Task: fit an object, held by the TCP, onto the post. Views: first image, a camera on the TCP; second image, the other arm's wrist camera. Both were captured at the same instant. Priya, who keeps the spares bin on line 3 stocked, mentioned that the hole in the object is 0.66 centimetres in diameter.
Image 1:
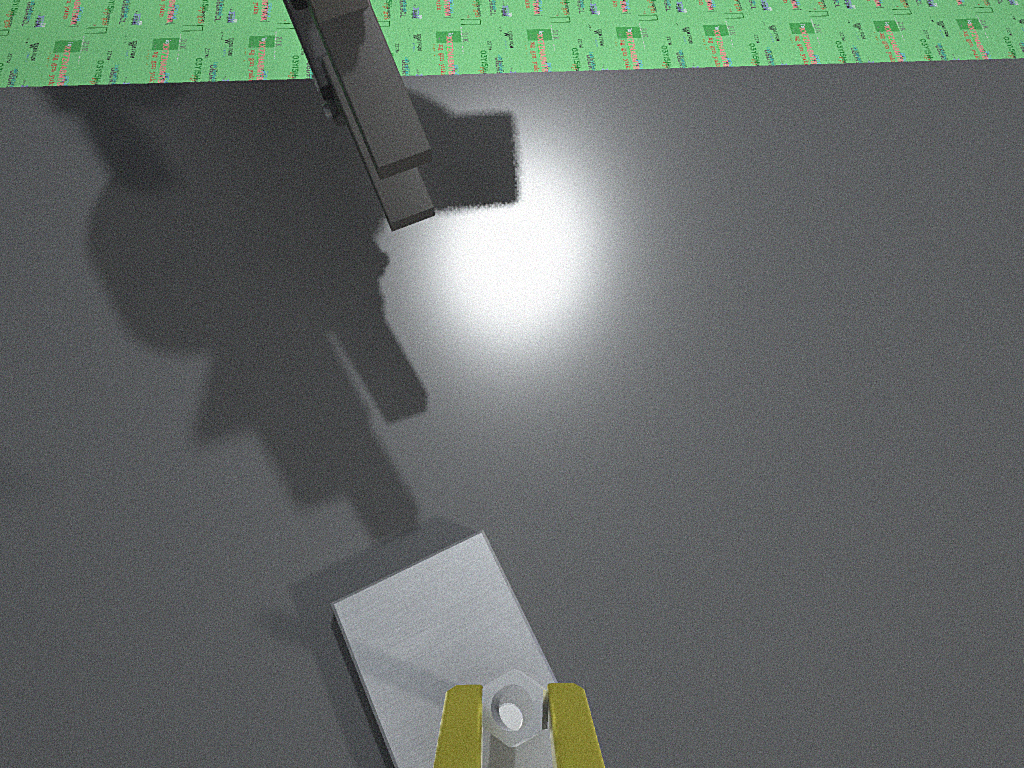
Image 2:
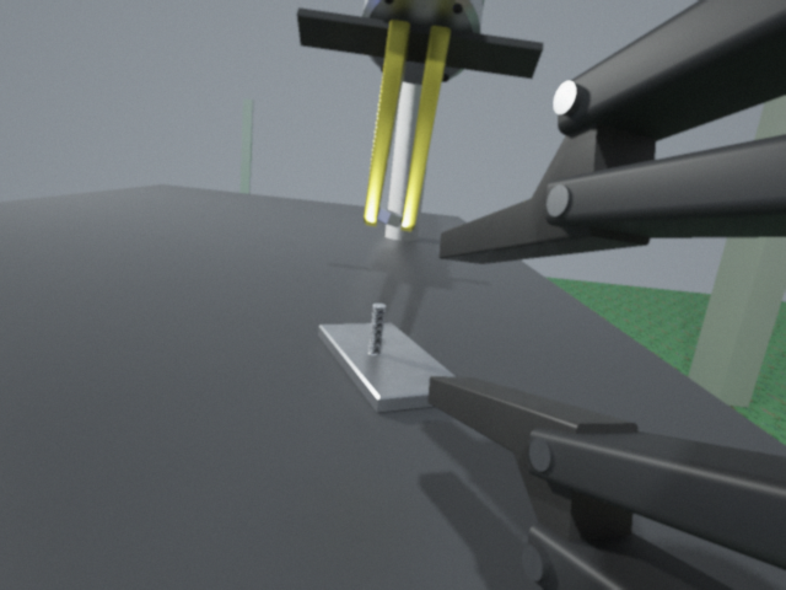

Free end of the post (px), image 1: (508, 718)
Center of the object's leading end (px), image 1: (518, 707)
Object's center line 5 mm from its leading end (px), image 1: (511, 707)
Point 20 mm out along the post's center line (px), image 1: (513, 719)
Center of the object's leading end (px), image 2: (387, 223)
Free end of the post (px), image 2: (379, 305)
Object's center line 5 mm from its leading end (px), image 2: (392, 212)
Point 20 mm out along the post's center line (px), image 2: (384, 261)
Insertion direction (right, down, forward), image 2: [-0.11, 0.96, 0.25]
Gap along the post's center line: 37.0 mm
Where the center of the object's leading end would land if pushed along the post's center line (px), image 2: (379, 306)
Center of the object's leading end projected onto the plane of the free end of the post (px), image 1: (509, 709)
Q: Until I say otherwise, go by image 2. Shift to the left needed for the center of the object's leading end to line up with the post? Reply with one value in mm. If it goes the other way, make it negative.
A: -0.2
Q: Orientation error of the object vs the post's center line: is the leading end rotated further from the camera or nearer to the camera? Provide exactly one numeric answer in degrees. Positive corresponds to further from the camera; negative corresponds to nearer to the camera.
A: 1
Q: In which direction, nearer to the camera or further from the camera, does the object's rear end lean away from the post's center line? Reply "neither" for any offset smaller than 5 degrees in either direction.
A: neither
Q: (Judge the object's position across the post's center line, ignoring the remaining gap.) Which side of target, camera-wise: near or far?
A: Near.
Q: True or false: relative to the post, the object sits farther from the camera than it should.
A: False
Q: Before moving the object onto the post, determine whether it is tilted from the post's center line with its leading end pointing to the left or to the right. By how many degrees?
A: Left, 15 degrees
